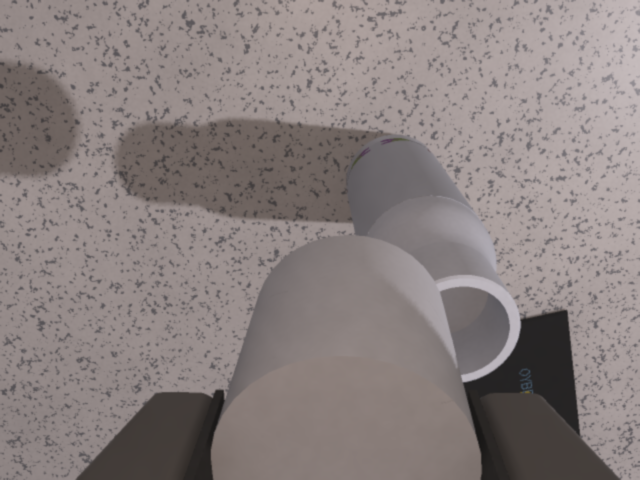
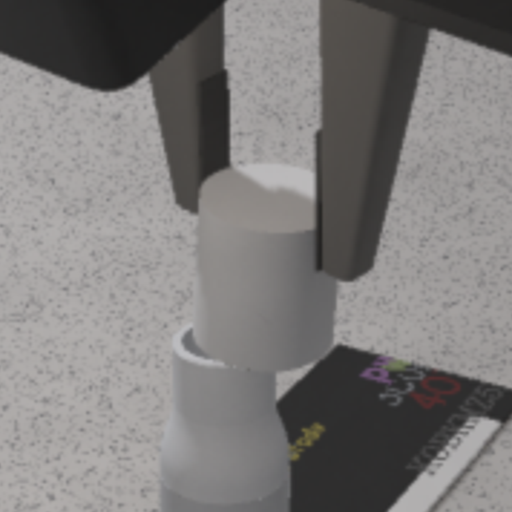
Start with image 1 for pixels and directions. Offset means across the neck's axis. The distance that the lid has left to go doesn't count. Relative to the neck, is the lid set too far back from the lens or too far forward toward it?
Too far forward toward the lens, 13.2 mm.
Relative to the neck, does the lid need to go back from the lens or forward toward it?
Back from the lens, 13.2 mm.
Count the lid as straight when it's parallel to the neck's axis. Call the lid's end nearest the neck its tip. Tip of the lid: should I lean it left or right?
Left.
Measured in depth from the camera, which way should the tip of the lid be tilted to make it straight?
Toward the camera
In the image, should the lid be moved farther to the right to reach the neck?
Yes
